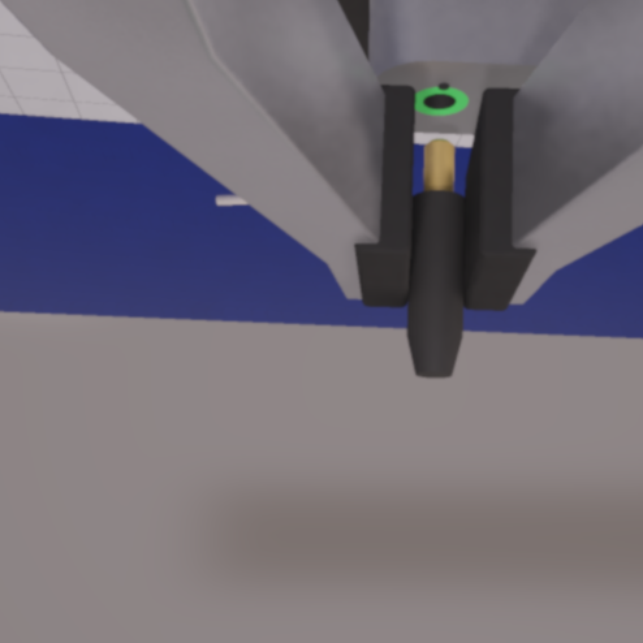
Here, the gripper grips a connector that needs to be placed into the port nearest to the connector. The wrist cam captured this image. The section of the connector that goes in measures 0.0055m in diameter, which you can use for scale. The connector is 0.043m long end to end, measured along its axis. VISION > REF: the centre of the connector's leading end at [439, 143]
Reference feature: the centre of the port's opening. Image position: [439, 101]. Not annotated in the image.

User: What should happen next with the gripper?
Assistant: It's lined up and straight, so push it straight in.
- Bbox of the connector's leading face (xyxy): [429, 138, 450, 147]
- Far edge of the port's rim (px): [439, 109]
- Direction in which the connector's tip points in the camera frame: [0.03, -0.99, 0.17]
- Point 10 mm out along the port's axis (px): [439, 152]
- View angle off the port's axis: 62°
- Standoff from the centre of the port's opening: 8 mm
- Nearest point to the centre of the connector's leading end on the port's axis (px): [439, 143]
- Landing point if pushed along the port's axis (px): [439, 101]
